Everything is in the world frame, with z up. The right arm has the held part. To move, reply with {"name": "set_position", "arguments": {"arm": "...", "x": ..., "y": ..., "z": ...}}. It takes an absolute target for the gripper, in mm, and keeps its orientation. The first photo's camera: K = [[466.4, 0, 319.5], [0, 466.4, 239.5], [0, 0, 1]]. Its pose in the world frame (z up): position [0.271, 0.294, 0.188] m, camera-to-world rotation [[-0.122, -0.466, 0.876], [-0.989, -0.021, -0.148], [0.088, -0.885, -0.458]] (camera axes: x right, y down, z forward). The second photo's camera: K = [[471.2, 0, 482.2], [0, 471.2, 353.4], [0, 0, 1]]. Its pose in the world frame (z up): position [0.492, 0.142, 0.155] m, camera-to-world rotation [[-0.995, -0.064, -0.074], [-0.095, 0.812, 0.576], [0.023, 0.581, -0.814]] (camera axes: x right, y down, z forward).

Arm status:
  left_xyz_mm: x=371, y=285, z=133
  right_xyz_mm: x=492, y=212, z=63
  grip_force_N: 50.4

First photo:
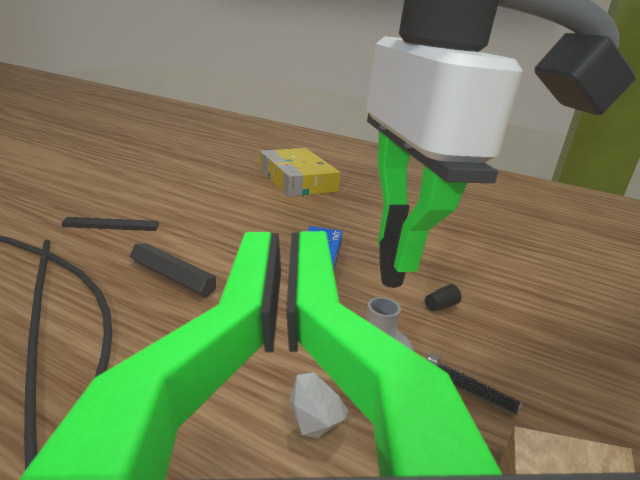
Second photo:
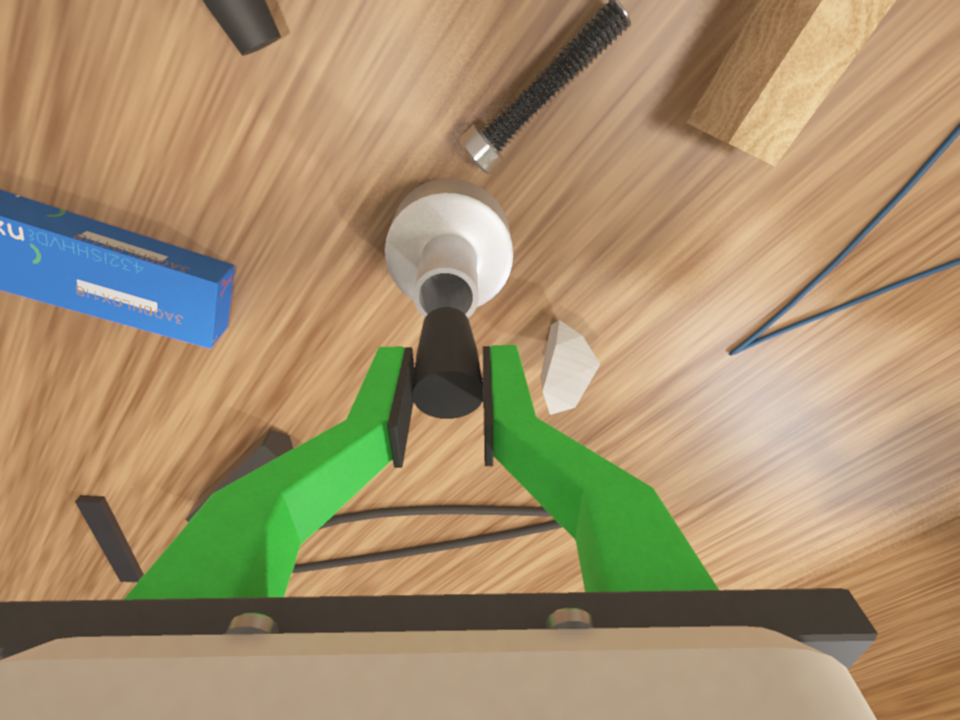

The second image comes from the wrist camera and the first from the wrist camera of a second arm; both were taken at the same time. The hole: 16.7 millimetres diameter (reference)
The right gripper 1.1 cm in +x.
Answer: {"name": "set_position", "arguments": {"arm": "right", "x": 503, "y": 212, "z": 63}}
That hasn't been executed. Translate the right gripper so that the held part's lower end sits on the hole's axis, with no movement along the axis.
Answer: {"name": "set_position", "arguments": {"arm": "right", "x": 493, "y": 214, "z": 63}}
